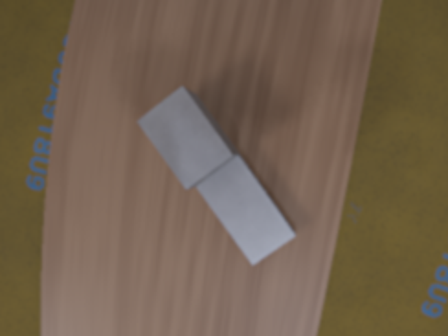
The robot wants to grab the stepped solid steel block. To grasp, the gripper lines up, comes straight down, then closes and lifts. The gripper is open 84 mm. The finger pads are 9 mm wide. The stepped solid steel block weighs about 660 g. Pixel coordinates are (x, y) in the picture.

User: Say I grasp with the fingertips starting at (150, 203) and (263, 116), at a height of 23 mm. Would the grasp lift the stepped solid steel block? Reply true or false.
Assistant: true
